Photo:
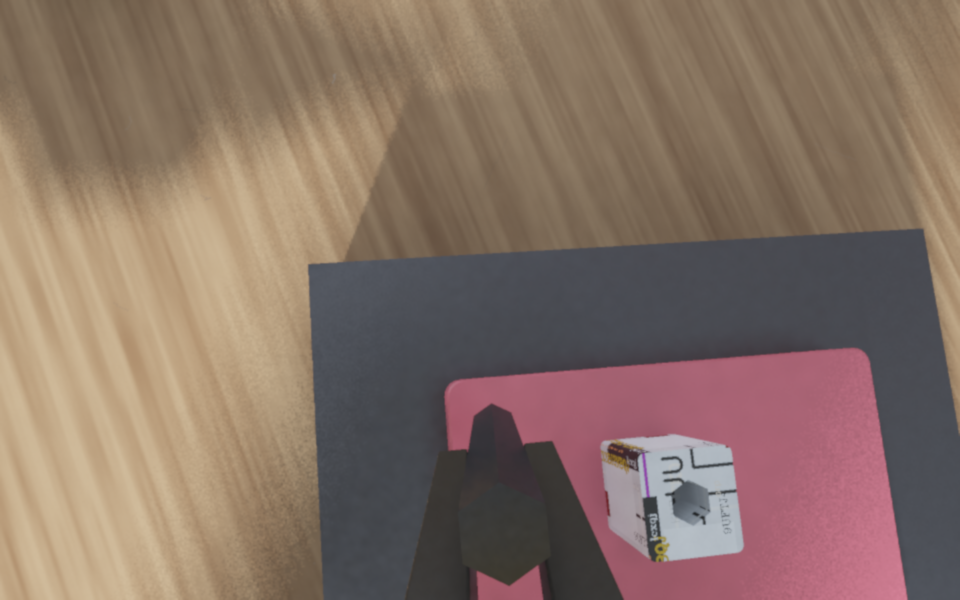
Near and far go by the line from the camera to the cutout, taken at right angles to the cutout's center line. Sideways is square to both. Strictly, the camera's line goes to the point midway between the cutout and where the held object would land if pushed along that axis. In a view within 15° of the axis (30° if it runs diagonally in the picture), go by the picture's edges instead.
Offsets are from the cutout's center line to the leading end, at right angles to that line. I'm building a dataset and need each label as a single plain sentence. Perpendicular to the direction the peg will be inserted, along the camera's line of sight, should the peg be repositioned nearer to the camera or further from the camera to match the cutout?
It should be repositioned further from the camera.

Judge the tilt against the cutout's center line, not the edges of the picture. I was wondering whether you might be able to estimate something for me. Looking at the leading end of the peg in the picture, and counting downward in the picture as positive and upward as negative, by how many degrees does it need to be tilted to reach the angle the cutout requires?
+6°

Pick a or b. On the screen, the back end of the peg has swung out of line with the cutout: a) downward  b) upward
a

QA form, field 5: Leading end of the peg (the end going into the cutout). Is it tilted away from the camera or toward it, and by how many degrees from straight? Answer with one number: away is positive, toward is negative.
5°
